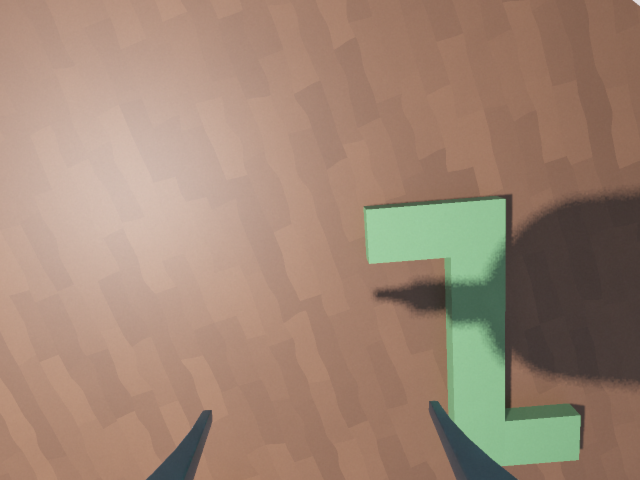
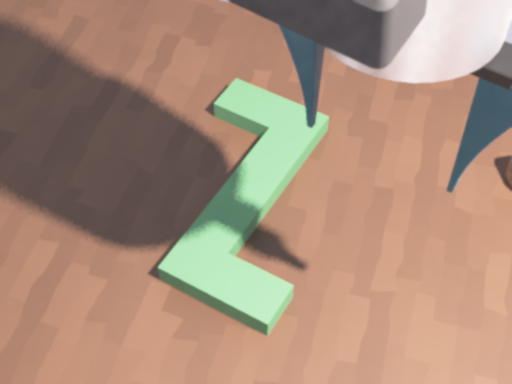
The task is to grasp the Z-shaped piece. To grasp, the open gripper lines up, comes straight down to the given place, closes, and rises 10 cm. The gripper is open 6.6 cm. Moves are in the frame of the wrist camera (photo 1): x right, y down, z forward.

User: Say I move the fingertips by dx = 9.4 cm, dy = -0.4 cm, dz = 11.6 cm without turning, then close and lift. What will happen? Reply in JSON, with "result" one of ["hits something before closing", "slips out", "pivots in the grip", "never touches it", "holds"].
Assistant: {"result": "holds"}

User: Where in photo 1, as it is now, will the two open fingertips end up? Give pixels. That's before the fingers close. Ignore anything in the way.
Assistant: (433, 330) and (554, 325)
